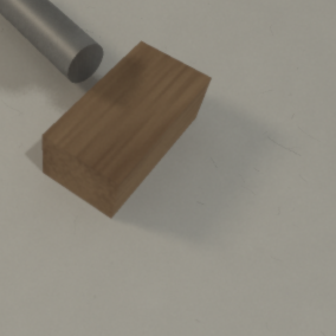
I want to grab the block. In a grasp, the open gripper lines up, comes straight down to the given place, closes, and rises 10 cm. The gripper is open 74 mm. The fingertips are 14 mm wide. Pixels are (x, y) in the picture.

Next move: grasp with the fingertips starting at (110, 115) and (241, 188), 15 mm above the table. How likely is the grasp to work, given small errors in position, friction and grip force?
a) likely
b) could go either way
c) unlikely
c
